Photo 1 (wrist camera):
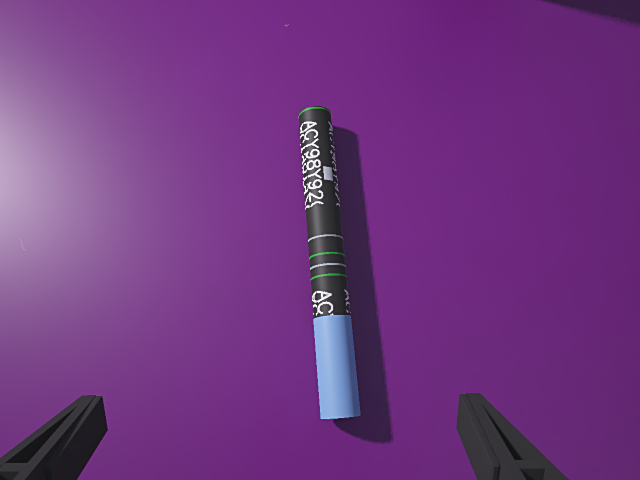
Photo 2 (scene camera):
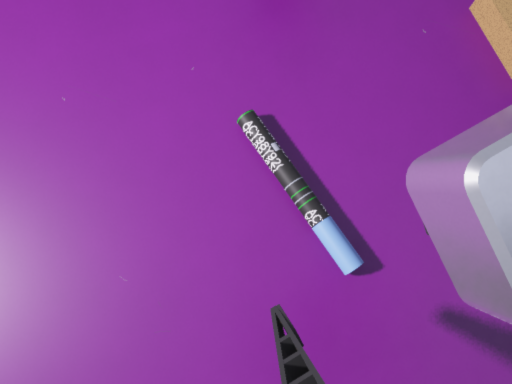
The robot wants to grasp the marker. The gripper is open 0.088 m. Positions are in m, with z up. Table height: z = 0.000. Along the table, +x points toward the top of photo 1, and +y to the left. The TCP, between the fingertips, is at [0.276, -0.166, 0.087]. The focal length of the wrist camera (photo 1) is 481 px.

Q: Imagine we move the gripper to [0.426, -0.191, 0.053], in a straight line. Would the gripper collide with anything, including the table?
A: No
